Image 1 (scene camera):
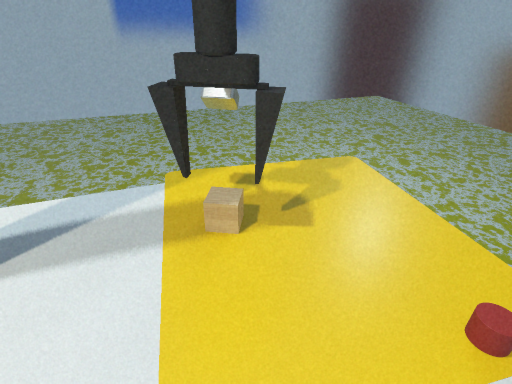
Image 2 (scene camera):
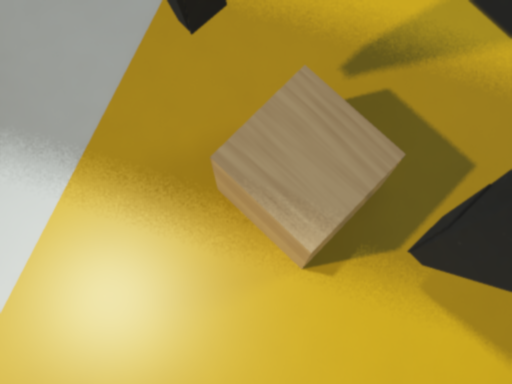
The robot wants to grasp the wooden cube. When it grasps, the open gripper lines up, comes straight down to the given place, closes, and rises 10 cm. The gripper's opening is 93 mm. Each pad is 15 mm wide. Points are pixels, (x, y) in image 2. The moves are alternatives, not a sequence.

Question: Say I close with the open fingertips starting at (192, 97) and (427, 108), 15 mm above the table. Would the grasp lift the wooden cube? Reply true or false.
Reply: false

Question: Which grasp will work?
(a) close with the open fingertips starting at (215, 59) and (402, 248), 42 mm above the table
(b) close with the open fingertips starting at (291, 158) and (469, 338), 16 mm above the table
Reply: (a)

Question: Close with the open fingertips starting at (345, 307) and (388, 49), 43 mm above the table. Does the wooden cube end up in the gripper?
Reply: No
